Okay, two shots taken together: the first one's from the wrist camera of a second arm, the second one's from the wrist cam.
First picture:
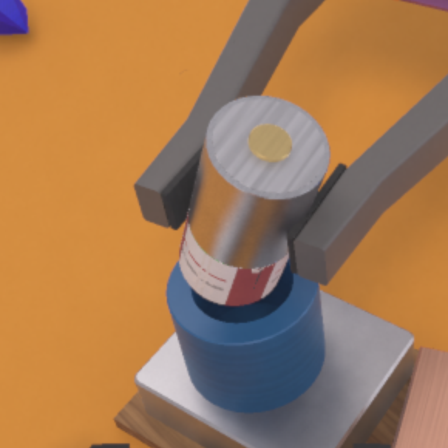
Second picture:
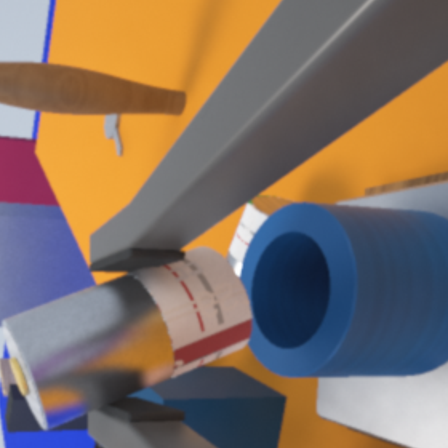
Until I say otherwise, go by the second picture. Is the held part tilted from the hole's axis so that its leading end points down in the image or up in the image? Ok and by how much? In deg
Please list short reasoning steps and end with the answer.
Leading end at (217, 298)
50 mm back along its center line: (22, 375)
If it were straight, that would be at (9, 292)
The difference has a component of 82.9 px down in the image
At about 4.56 px/mm, that's 82.9 / 4.56 = 18.2 mm
Its rear end leans asin(18.2 / 50) = 21° that way, so its leading end points up in the image
Answer: up, 21°
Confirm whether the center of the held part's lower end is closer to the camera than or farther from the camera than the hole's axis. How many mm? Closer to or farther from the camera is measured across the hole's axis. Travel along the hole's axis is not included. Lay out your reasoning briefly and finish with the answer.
The second picture: leading end at (217, 298), hole at (286, 290)
The first picture: leading end at (231, 259), hole at (242, 282)
Let g be the gap along the axis, d the offset away from the second picture's camera, and s the offset downward in the second picture
s ≈ 2.2 mm
In the second picture it looks 14.8 mm out along the axis: 0.79 g + 0.61 d - 0.01 s = 14.8
In the first picture it looks 6.1 mm out along the axis: 0.65 g - 0.54 d - 0.53 s = 6.1
Solving: g = 15.1 mm, d = 4.7 mm
Answer: farther, 4.7 mm
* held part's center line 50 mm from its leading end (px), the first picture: (269, 144)
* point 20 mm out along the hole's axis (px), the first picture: (232, 231)
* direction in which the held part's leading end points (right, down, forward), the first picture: [-0.27, 0.51, 0.82]
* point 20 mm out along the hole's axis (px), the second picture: (209, 288)
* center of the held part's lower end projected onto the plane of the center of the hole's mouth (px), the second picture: (273, 299)
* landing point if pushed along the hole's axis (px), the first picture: (238, 297)
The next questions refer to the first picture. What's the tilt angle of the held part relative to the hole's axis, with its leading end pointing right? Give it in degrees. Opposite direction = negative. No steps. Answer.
-14
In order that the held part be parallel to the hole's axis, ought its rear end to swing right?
no
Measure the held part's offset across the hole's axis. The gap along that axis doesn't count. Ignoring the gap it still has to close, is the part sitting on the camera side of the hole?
Yes
